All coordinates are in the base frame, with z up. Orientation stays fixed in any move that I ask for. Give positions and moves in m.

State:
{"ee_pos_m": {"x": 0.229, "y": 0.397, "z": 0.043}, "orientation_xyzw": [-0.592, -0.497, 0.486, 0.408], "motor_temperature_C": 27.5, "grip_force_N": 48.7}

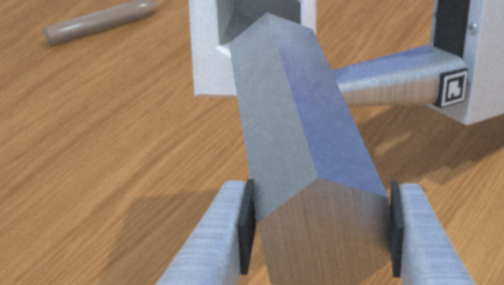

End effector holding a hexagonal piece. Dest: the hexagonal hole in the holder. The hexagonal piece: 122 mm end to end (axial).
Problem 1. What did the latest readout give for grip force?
48.7 N

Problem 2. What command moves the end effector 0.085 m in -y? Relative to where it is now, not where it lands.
{"x": 0.000, "y": -0.085, "z": 0.000}
